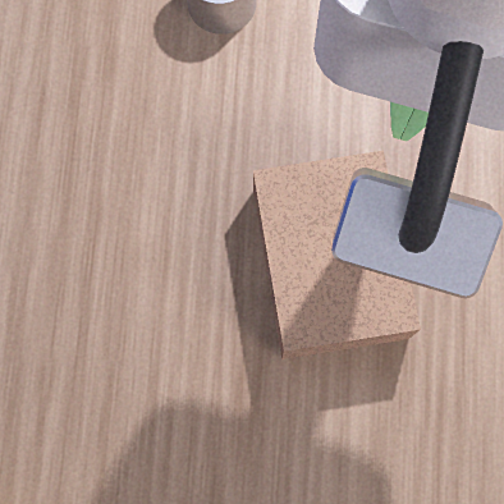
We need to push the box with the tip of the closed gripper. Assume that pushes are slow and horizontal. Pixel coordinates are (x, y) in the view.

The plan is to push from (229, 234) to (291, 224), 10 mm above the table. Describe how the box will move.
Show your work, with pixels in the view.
In the view, it goes mostly right.
The center of mass is at (332, 256).
The push's line passes above the center of mass.
Pushing right, above the center of mass, turns it clockwise.
Answer: It slides, and turns clockwise by about 15° (seen from above).
